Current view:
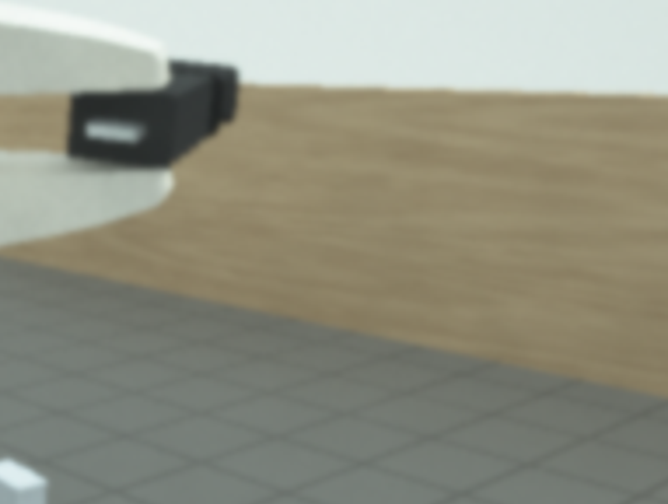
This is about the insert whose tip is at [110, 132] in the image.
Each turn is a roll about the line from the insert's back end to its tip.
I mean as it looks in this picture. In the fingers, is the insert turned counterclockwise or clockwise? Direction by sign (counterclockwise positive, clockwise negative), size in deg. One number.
-7
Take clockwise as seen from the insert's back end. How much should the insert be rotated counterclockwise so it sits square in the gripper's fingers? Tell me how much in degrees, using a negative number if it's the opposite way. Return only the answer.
-7
